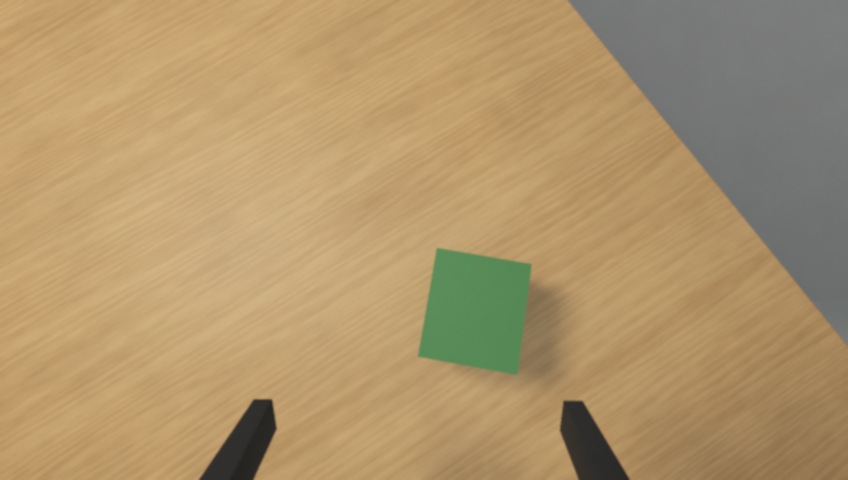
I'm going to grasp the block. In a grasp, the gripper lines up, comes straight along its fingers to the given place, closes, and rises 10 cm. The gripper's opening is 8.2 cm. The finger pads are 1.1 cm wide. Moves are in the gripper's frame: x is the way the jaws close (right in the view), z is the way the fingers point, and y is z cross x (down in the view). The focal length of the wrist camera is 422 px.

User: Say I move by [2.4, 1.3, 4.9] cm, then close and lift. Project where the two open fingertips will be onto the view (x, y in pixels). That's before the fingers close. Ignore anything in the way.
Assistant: [379, 353] and [583, 354]

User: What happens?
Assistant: The fingers miss it, and close on air.

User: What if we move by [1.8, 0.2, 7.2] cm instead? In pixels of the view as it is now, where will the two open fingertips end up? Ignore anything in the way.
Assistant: [371, 301] and [554, 301]

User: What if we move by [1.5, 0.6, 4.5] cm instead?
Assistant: [355, 344] and [566, 345]
